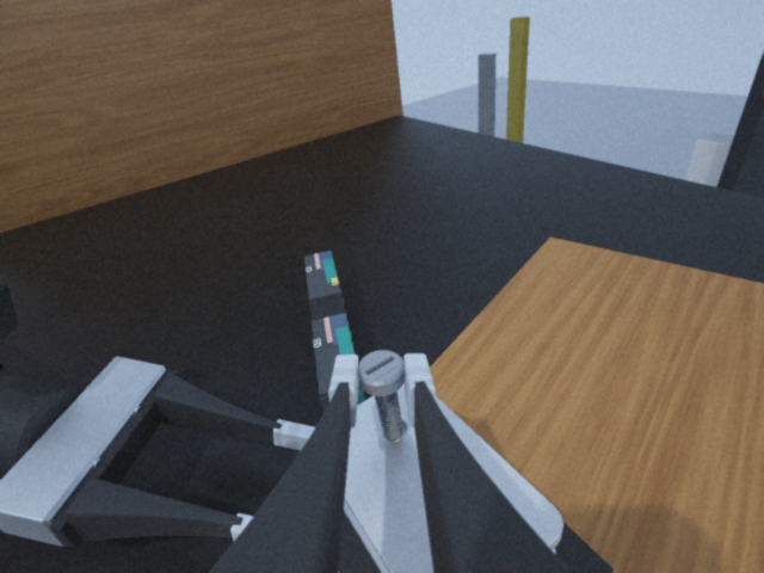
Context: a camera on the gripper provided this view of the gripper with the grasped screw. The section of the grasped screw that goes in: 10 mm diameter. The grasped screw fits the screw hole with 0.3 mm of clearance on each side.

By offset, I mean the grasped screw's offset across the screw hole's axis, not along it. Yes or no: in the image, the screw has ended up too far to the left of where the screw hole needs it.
Yes
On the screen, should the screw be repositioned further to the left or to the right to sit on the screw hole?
It should be repositioned further to the right.
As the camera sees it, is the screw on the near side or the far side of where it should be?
the near side
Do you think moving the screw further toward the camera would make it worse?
Yes
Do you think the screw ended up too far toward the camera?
Yes
